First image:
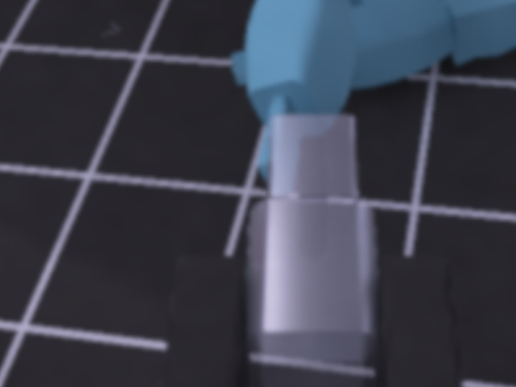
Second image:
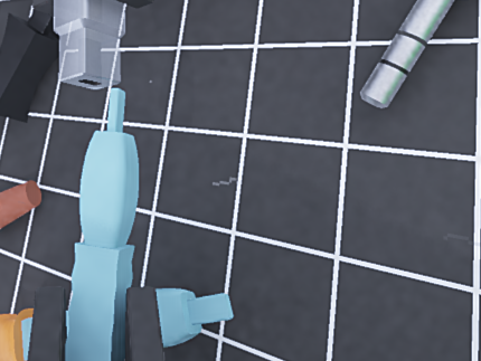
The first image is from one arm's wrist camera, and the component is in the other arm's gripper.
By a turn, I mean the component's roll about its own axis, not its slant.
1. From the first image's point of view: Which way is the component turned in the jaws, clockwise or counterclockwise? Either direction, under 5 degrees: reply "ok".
Clockwise
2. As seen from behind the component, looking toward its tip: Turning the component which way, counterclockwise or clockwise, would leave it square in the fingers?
Clockwise
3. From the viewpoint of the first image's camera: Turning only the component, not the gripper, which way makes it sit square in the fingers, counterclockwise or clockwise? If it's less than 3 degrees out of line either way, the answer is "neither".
Counterclockwise
